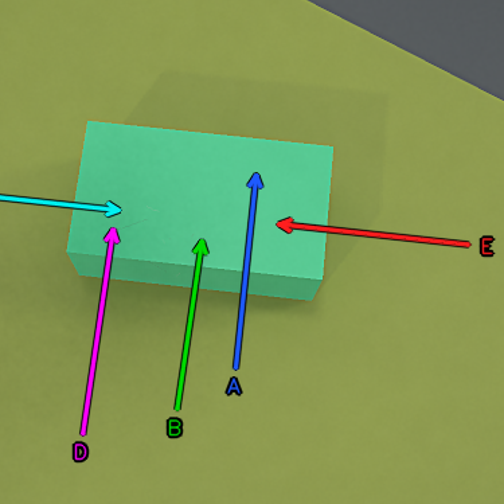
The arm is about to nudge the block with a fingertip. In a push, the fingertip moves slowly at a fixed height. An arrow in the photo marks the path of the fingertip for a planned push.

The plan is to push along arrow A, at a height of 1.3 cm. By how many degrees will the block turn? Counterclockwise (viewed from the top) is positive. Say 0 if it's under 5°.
42
